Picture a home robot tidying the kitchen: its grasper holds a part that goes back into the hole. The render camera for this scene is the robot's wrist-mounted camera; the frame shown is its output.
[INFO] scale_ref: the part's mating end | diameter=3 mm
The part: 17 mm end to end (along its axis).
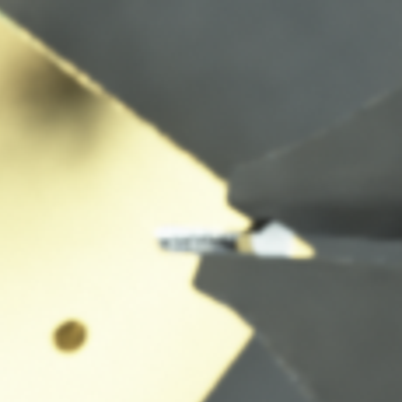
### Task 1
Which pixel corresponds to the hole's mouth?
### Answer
(70, 336)
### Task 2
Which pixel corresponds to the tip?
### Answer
(165, 239)
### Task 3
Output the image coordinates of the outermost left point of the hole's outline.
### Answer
(50, 340)
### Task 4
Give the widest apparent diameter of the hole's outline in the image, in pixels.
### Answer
41
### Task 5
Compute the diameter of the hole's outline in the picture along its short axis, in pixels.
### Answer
35
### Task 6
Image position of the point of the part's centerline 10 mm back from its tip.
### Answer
(225, 243)
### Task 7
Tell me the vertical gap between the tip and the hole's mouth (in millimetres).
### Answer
12.2
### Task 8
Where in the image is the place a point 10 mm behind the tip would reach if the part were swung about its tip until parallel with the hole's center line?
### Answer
(198, 273)
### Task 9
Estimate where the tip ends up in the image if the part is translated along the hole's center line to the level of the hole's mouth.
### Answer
(131, 204)
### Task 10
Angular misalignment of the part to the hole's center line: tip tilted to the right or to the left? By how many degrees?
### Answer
19 degrees left
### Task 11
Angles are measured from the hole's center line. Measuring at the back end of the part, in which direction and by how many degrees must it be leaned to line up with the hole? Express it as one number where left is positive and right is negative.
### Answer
+19°
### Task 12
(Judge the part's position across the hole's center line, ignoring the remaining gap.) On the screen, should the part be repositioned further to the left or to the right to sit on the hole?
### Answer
It should be repositioned further to the left.
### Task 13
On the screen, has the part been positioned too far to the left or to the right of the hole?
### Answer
It has been positioned too far to the right.
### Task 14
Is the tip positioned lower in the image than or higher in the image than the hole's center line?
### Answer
higher
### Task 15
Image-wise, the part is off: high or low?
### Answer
High
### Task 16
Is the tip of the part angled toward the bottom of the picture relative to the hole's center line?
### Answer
yes
